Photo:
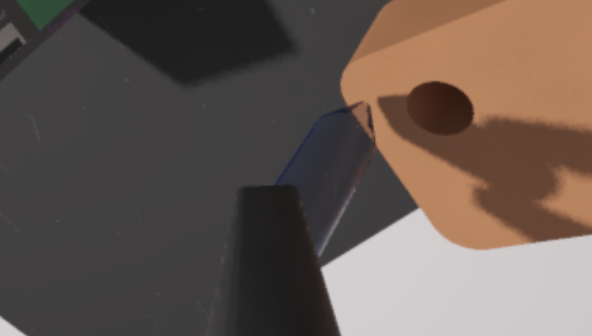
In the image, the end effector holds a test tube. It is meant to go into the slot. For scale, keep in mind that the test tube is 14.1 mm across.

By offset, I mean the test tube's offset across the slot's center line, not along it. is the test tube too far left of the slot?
yes
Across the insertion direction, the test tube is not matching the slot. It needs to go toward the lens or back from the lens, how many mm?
Toward the lens, 4.3 mm.
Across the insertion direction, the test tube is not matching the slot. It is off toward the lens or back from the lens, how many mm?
Back from the lens, 4.3 mm.
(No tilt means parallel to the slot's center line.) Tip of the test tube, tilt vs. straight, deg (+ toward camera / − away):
-4°
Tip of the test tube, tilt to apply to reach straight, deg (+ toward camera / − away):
4°
